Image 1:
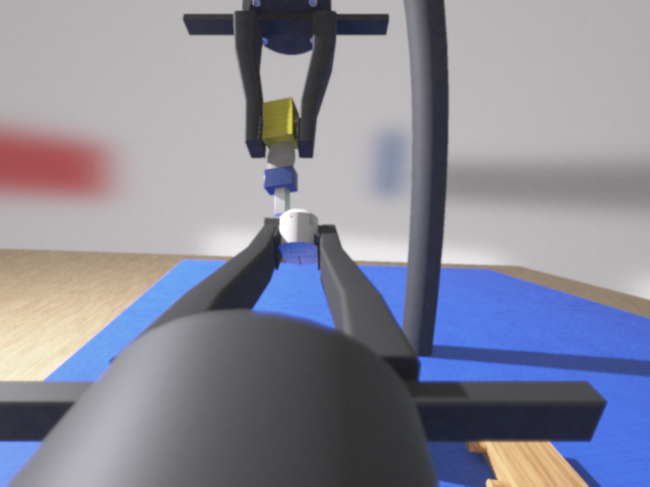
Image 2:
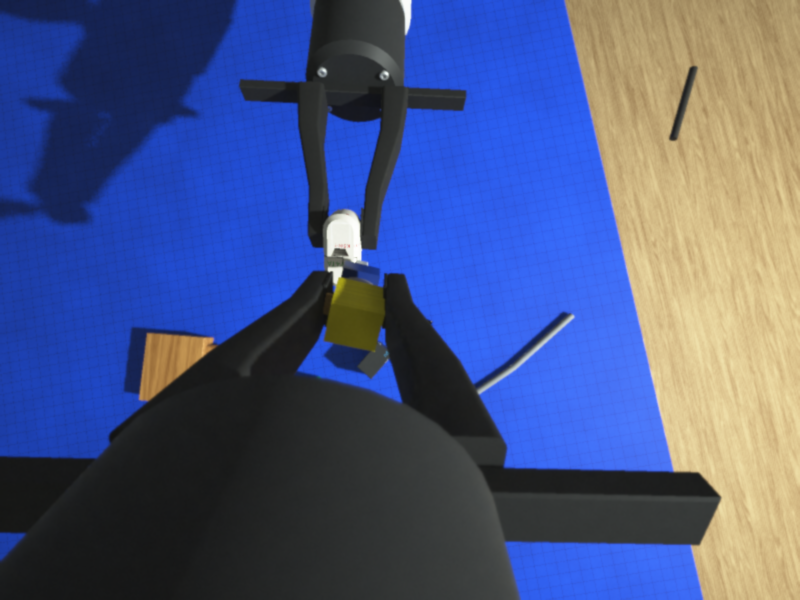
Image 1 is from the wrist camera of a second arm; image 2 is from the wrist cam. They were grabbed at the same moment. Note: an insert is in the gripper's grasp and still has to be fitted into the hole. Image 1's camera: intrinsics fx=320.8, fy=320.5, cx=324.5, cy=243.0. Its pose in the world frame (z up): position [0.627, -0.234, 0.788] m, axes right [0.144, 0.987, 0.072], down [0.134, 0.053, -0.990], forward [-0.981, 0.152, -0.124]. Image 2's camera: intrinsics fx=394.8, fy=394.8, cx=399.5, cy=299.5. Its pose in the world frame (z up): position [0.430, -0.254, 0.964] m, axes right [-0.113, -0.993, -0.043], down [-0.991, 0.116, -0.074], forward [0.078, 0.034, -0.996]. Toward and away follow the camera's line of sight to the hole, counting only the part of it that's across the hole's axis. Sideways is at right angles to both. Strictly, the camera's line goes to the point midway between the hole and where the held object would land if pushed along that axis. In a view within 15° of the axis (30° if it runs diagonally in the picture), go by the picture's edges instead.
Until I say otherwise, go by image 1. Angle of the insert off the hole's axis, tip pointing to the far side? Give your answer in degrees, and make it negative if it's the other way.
-1
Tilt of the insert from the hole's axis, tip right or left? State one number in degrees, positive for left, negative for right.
-2
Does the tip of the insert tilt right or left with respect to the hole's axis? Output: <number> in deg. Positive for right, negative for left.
2
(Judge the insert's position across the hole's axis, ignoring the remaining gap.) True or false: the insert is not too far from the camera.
False
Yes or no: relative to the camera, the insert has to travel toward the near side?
Yes
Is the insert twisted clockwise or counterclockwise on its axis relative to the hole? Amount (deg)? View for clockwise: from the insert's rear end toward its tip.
12° clockwise
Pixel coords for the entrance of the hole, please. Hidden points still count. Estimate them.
[301, 222]
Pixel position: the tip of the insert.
[281, 214]
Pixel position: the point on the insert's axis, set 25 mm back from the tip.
[281, 171]
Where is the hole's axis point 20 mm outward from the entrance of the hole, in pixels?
[302, 186]
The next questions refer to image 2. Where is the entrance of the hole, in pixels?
[339, 252]
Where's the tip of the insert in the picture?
[361, 264]
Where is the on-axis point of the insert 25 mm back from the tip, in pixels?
[359, 282]
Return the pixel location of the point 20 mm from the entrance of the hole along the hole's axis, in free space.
[333, 264]
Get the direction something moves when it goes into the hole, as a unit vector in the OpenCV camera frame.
[-0.01, -0.38, 0.93]
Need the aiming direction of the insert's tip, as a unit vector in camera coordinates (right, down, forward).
[-0.05, -0.38, 0.92]
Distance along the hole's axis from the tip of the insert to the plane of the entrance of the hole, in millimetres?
6.1 mm
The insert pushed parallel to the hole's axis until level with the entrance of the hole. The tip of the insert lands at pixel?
[362, 260]
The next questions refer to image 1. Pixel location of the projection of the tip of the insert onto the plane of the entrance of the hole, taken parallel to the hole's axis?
[280, 225]
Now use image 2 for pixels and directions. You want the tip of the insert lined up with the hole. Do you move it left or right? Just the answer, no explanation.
left
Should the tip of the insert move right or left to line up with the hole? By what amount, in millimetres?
11.5 mm left
